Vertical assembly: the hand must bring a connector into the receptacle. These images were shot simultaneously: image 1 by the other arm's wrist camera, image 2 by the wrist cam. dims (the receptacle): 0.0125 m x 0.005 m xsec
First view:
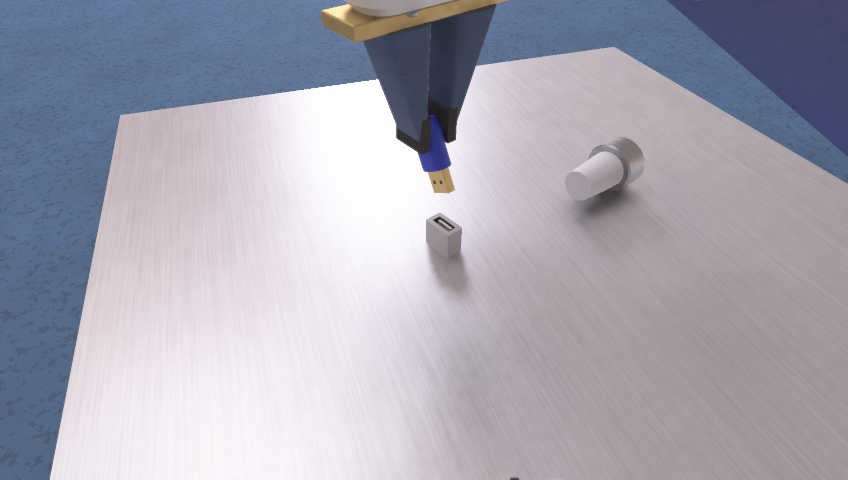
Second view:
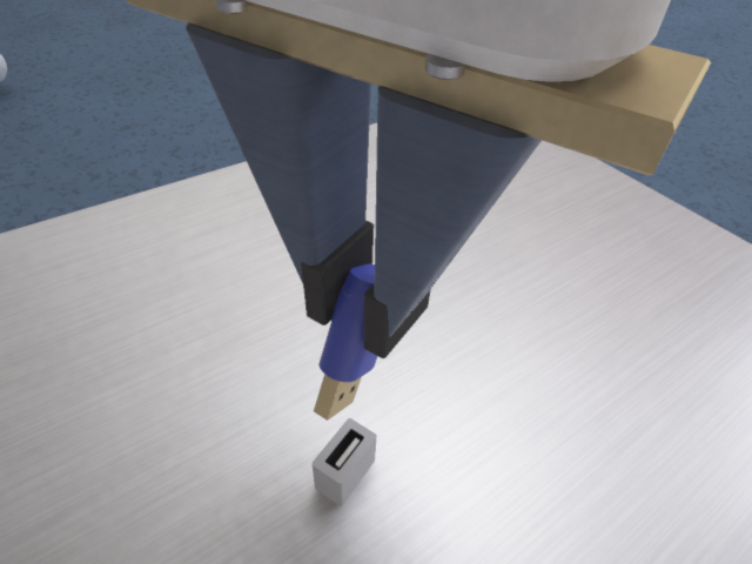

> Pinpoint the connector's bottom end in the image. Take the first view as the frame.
x=444, y=191

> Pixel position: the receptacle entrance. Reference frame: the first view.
x=444, y=223

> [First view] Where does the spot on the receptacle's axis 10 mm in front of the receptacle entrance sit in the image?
x=444, y=208

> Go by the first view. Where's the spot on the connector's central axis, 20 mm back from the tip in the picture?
x=432, y=152

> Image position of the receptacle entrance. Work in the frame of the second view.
x=345, y=449

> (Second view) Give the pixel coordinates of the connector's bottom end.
x=333, y=407

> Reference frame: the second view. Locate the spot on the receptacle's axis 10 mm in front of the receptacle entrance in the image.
x=344, y=431

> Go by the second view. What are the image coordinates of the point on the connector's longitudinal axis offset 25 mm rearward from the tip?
x=361, y=319

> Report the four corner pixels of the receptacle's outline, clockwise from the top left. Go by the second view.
x=351, y=428, x=365, y=437, x=338, y=471, x=324, y=461

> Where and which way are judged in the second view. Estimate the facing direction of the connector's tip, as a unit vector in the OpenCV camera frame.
[-0.30, 0.89, 0.36]

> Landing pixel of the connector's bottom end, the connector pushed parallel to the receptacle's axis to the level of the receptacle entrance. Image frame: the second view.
x=335, y=450

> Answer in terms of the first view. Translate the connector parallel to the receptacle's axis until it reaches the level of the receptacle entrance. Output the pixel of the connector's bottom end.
x=443, y=227

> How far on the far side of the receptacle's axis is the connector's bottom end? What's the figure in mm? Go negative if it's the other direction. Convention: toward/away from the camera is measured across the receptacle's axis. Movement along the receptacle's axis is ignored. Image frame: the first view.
-2.7

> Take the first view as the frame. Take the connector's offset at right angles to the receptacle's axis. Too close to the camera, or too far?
Too close.

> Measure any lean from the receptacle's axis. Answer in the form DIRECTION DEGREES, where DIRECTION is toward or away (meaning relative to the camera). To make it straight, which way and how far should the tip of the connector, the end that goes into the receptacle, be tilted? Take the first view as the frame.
away 21

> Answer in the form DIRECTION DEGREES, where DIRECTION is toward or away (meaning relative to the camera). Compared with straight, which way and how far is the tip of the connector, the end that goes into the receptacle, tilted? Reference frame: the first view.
toward 21

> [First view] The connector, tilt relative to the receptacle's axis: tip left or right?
Right

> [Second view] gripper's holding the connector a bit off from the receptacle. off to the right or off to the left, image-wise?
to the left

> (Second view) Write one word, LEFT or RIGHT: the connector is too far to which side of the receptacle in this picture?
LEFT
